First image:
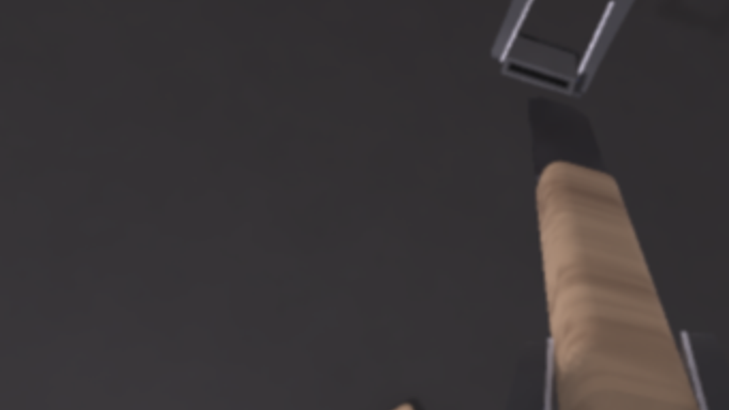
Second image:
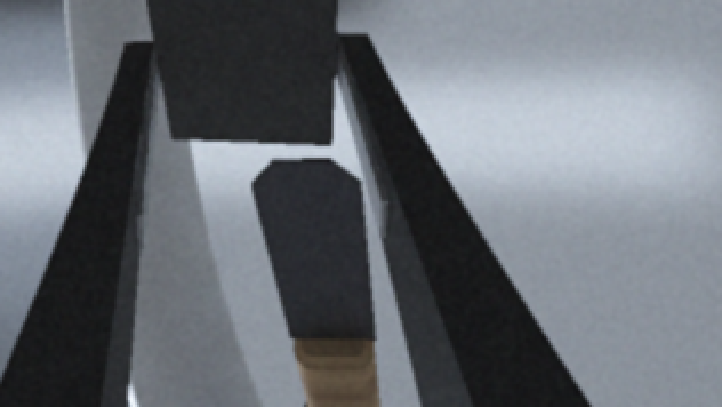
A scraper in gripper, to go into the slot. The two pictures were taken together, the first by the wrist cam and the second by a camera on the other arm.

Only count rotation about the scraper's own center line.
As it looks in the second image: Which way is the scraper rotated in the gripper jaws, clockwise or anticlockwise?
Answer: anticlockwise

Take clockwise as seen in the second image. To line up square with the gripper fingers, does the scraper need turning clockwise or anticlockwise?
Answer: clockwise

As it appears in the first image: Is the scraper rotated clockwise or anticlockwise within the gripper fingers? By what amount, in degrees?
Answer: 21° clockwise
